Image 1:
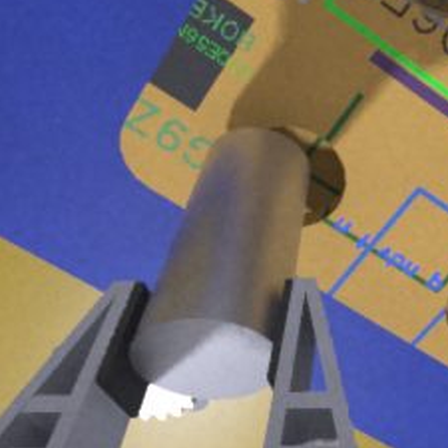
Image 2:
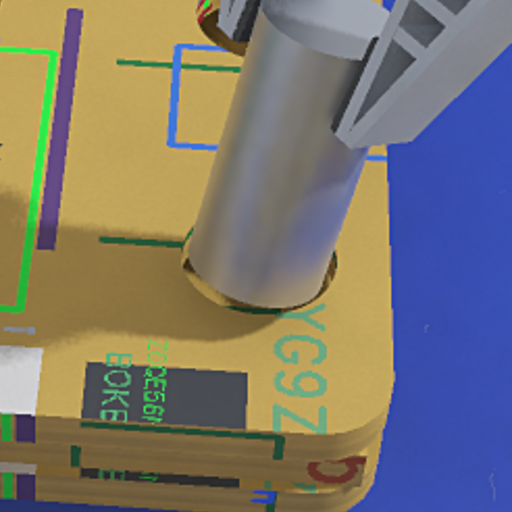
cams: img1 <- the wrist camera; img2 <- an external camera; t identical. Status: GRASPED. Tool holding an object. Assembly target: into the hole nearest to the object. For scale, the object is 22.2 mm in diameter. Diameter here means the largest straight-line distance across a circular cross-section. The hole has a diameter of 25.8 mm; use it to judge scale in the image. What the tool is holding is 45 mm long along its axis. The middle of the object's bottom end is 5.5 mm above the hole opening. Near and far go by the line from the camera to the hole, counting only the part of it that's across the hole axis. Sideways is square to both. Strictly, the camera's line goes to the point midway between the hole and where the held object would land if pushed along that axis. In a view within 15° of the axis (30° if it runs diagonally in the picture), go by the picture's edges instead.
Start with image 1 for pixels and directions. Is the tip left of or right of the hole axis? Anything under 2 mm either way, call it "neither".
left

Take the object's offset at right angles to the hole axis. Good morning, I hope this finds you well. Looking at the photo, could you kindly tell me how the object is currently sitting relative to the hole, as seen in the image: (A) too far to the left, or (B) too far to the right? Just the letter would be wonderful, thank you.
A

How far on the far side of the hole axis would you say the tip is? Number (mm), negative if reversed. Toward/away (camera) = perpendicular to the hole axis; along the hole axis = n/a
-2

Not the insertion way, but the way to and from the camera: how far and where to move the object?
2 mm farther from the camera

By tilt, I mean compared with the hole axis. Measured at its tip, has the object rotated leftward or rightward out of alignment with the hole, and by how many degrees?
Leftward, 11°

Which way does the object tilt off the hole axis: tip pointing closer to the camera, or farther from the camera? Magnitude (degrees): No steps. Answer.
12° closer
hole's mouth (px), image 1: x=289, y=178
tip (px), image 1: x=258, y=168
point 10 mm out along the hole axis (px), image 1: x=280, y=199
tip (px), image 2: x=255, y=265
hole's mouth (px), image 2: x=259, y=256
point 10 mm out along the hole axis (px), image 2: x=264, y=213
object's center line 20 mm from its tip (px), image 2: x=288, y=161
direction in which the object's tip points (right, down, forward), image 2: [-0.21, 0.77, 0.60]
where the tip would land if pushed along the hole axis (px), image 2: x=252, y=288
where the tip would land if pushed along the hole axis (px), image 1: x=264, y=158

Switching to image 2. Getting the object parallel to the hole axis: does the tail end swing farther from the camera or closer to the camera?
closer

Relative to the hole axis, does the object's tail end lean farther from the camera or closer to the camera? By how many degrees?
13° farther
